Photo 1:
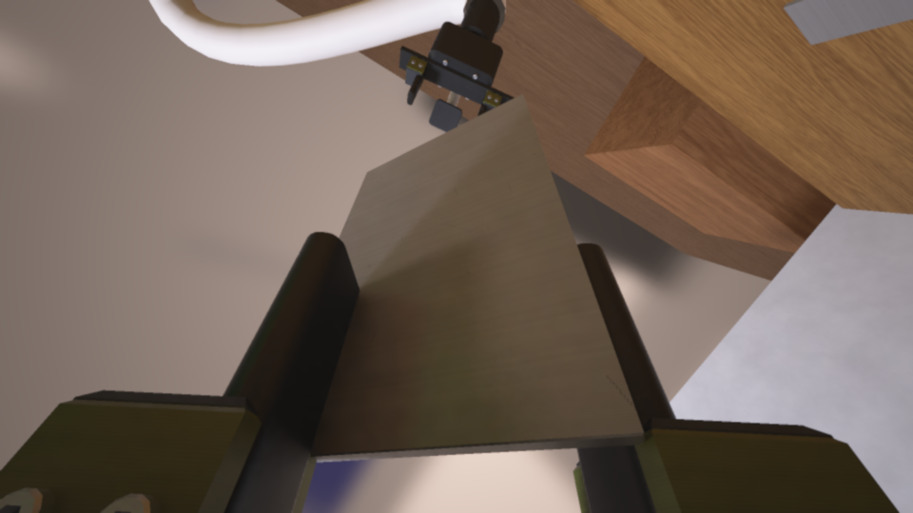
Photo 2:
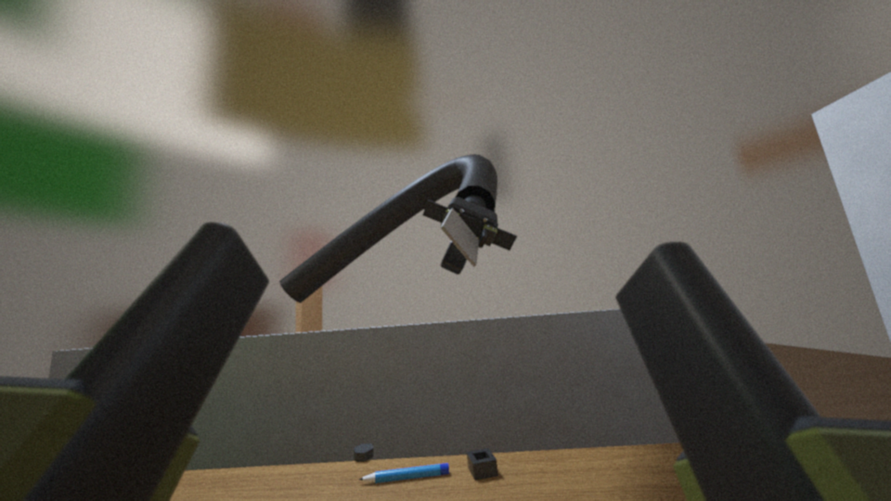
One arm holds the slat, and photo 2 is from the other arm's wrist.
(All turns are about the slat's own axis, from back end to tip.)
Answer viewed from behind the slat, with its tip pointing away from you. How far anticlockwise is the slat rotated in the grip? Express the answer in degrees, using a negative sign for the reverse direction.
29
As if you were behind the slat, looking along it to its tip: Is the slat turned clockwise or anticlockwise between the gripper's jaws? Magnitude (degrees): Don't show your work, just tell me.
29 degrees anticlockwise
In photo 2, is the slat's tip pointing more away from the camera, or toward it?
toward
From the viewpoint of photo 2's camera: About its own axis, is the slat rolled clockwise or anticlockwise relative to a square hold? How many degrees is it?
29 degrees clockwise
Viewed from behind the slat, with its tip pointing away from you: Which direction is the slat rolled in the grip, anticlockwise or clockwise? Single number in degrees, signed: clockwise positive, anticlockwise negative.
-29
